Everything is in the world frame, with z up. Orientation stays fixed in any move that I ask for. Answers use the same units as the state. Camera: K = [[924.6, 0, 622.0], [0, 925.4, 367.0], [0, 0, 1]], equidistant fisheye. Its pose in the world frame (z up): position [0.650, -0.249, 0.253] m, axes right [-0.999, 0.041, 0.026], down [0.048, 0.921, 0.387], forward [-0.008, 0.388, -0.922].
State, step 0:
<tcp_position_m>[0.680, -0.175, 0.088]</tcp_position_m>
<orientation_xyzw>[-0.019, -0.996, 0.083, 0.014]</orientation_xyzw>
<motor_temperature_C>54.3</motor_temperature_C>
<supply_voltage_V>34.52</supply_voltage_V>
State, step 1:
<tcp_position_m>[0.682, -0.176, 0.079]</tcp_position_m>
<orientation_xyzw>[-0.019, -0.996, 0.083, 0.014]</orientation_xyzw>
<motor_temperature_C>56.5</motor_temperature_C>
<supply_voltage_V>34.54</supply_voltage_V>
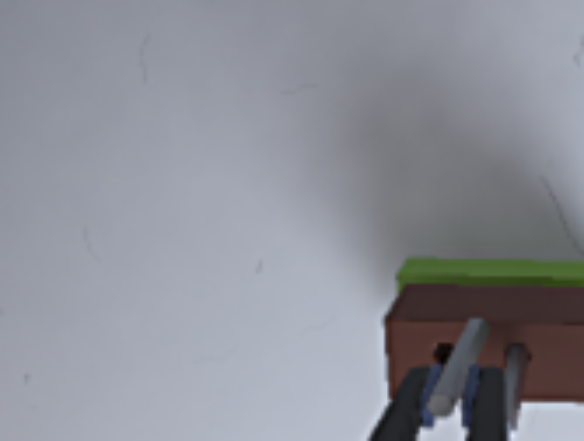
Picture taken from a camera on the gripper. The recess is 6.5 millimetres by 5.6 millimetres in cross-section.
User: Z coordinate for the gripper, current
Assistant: 0.079 m
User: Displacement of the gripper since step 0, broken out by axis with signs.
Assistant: [0.002, -0.001, -0.009]
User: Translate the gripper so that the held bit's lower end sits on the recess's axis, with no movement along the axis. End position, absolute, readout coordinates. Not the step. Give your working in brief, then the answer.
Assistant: Now at [0.682, -0.176, 0.079]
Move by [0.010, 0.009, 0.000]
x: 0.682 + 0.010 = 0.692
y: -0.176 + 0.009 = -0.167
z: 0.079 + 0.000 = 0.079
Answer: [0.692, -0.167, 0.079]
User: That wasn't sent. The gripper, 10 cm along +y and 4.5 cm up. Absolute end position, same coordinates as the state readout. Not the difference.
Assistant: [0.682, -0.076, 0.124]
